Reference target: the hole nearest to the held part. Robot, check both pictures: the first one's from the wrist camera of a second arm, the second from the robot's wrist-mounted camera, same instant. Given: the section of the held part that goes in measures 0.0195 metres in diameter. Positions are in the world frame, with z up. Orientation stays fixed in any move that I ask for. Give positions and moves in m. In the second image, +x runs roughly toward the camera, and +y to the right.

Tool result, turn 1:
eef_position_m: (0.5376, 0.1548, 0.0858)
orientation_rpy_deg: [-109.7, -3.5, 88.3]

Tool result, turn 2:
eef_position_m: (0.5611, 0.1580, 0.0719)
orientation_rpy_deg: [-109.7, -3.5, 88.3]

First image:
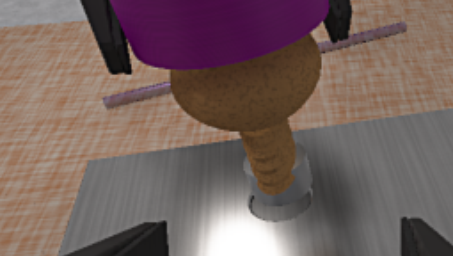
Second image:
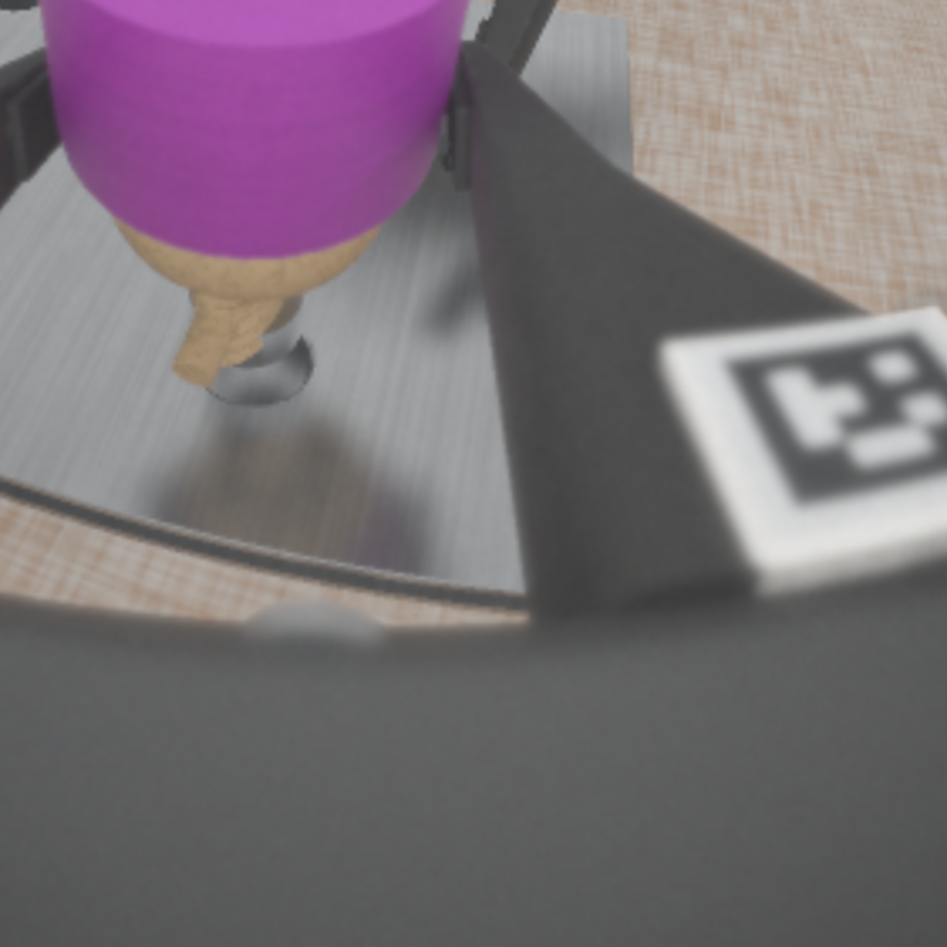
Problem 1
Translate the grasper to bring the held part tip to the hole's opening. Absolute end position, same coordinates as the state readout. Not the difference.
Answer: (0.5638, 0.1592, 0.0651)

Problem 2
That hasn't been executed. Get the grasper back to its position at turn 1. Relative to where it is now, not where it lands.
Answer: (-0.0235, -0.0032, 0.0139)
